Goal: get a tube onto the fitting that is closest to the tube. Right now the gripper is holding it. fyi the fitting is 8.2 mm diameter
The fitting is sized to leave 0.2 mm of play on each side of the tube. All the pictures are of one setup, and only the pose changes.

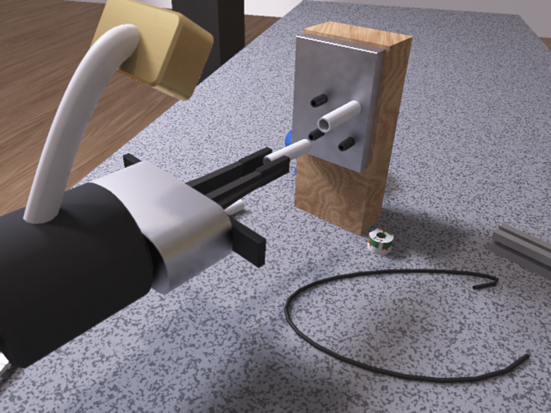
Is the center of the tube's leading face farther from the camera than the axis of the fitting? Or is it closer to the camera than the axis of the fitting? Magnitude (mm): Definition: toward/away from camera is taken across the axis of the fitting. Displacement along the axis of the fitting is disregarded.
Closer, 2.8 mm

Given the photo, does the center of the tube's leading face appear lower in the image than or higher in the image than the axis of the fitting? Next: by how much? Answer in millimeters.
Lower, 3.9 mm

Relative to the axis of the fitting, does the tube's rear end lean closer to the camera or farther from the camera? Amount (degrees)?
Farther, 3°
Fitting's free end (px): (311, 137)

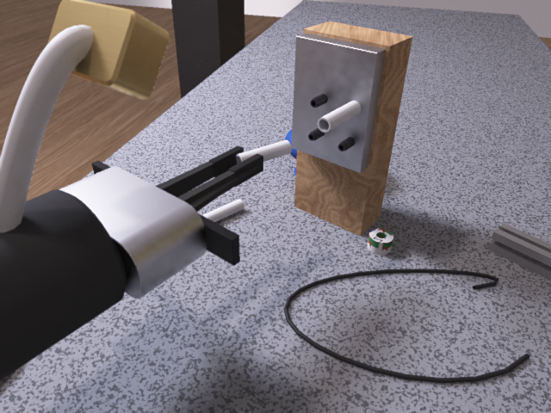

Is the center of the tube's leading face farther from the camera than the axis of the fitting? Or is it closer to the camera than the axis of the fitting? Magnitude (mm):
Farther, 0.9 mm

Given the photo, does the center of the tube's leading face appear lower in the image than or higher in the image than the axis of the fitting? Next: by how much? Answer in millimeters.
Higher, 2.4 mm

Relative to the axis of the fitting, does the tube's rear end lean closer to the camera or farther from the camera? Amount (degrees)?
Farther, 15°
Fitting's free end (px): (311, 137)

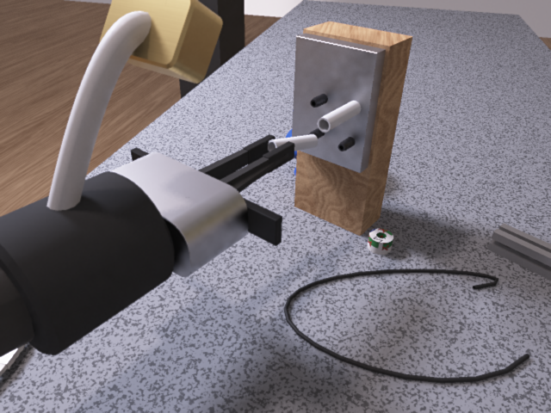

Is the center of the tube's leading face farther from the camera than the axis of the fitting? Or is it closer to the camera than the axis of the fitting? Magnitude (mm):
Closer, 2.8 mm

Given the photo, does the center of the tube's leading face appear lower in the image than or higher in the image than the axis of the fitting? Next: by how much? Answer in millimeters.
Lower, 3.7 mm

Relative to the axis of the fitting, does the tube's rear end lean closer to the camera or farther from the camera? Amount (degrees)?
Farther, 3°
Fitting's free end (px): (311, 137)

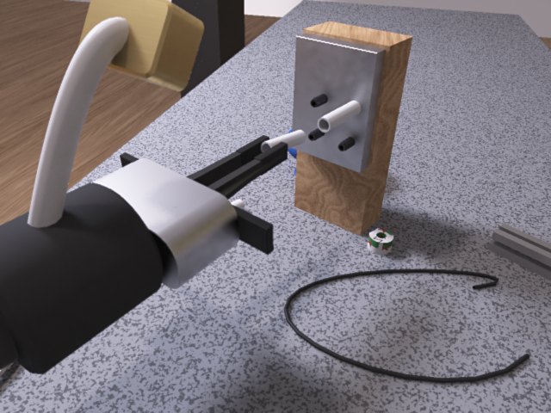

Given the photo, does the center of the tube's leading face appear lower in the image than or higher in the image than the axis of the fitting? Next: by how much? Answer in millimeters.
Higher, 4.5 mm

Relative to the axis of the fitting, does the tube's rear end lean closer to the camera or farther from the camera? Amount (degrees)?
Closer, 5°
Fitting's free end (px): (311, 137)

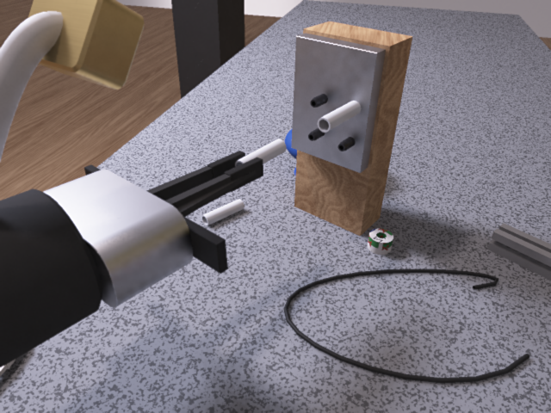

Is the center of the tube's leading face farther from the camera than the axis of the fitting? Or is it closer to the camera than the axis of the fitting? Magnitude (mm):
Closer, 5.0 mm

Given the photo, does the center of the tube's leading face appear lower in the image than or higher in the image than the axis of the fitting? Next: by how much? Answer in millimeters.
Higher, 5.8 mm

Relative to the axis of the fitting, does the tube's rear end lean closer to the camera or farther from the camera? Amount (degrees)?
Farther, 2°
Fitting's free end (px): (311, 137)

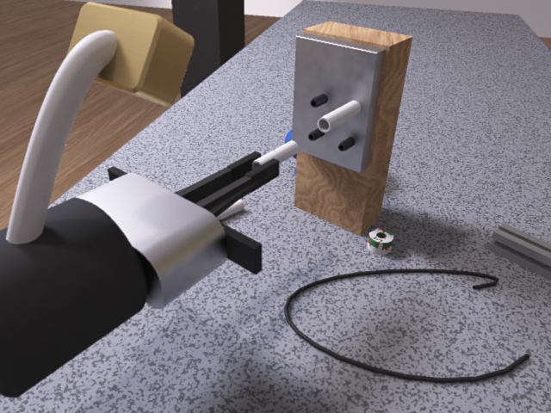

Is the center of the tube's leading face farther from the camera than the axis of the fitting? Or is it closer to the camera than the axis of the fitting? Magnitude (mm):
0.0 mm

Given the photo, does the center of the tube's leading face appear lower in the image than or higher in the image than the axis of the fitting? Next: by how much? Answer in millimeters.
0.0 mm

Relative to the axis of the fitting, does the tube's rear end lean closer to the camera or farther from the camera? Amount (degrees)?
0°
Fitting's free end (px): (311, 137)

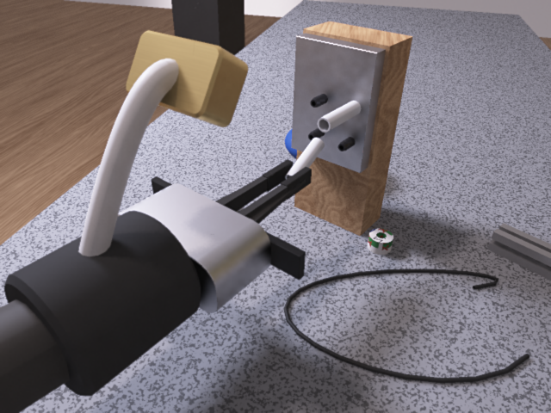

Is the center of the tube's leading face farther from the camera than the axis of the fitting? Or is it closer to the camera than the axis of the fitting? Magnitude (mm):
Closer, 6.0 mm

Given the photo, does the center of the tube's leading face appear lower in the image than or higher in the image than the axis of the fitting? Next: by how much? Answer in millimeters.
Lower, 7.0 mm

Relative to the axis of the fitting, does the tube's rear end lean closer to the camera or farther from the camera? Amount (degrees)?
Farther, 10°
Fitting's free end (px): (311, 137)

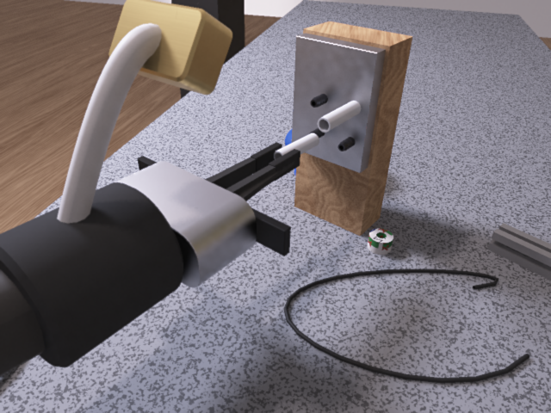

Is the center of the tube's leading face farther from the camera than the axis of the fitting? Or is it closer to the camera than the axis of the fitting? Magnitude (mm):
Closer, 2.9 mm

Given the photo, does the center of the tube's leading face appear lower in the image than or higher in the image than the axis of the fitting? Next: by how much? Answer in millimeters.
Lower, 2.9 mm

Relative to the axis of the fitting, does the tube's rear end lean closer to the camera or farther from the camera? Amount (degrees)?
Farther, 2°
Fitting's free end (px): (311, 137)
